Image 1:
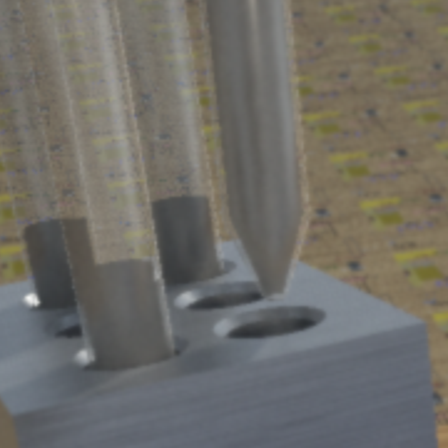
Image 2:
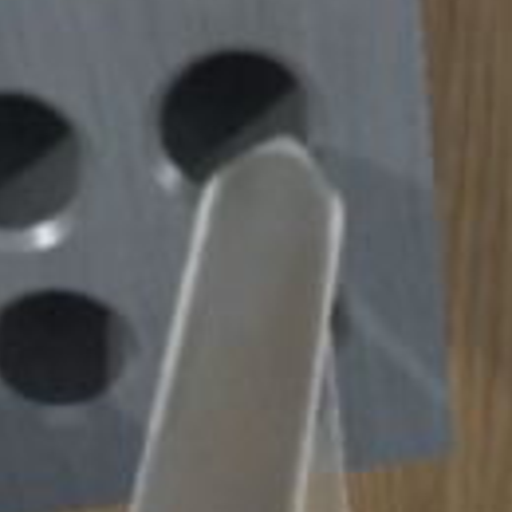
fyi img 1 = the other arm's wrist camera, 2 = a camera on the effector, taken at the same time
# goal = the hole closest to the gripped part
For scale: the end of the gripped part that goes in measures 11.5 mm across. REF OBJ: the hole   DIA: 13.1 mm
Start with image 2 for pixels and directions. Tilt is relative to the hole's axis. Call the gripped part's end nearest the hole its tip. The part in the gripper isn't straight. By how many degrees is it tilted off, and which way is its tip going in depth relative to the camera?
4°, tip away from the camera
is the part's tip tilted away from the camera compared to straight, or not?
yes
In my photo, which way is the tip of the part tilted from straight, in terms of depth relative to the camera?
Away from the camera
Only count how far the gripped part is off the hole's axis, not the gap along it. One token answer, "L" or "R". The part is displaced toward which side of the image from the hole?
R
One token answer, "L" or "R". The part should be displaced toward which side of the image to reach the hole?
L
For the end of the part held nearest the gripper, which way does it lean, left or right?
left
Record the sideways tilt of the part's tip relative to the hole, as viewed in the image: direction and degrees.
Right, 8°
